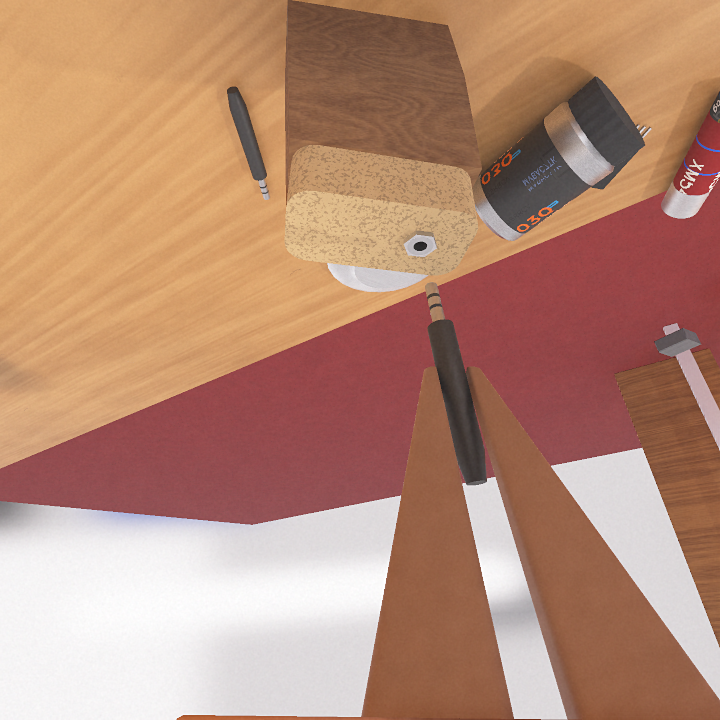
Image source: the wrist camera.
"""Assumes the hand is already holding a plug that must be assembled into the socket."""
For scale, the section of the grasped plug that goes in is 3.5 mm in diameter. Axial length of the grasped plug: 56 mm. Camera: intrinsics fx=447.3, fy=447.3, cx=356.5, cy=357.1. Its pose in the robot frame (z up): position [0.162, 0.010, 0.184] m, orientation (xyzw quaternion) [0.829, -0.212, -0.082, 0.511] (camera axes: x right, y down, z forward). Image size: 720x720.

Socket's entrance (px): [420, 246]
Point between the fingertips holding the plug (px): [451, 372]
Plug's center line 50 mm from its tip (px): [471, 458]
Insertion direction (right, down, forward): [0.01, -0.88, 0.48]
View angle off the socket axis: 48°
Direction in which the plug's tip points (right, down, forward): [-0.11, -0.88, 0.47]
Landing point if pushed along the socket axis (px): [427, 252]
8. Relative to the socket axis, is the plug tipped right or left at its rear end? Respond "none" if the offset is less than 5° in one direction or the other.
Right
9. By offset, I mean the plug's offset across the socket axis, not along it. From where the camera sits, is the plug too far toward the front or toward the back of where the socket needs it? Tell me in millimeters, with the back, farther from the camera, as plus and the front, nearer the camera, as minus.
+3 mm
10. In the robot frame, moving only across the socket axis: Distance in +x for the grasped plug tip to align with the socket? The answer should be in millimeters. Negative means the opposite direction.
-1
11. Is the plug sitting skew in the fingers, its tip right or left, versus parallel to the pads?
Left
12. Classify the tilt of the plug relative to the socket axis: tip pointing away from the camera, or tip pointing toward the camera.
Toward
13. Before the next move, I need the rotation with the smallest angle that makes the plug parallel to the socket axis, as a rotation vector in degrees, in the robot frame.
[-3, -6, 0]
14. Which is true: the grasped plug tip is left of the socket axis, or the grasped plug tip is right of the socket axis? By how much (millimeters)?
Right, 2 mm
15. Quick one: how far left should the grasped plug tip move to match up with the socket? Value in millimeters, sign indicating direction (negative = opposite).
+2
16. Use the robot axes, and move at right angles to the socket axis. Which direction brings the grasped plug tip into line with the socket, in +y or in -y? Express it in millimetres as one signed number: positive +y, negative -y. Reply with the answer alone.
+3
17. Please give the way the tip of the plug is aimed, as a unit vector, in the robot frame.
[-0.03, 0.00, -1.00]
